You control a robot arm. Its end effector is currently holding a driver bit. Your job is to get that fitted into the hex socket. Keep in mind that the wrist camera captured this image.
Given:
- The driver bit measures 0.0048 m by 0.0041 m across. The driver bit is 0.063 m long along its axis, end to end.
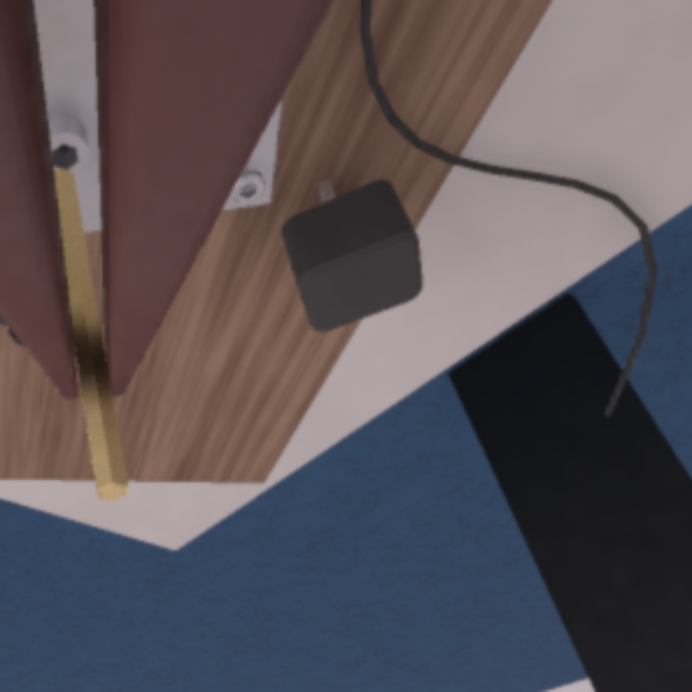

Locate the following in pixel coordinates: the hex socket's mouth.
(64, 157)
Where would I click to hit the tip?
(61, 178)
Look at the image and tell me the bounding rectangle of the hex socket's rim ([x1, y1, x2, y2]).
[51, 143, 78, 170]
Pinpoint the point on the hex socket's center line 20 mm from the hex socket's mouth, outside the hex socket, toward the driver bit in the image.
(71, 225)
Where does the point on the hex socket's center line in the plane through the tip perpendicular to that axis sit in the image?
(68, 195)
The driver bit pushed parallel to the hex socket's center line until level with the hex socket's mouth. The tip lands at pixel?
(58, 140)
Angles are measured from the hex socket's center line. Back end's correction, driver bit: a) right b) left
b
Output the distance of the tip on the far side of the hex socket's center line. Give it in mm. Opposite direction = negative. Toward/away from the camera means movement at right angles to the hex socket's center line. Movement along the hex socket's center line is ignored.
-3
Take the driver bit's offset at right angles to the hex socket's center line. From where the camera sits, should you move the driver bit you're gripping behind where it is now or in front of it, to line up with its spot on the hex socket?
Behind
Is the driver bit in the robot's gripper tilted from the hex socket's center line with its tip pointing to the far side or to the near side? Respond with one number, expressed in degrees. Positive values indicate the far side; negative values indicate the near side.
-4.6
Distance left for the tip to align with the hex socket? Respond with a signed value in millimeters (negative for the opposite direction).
-1
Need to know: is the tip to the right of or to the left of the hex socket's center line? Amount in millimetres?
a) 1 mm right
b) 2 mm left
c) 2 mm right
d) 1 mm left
d
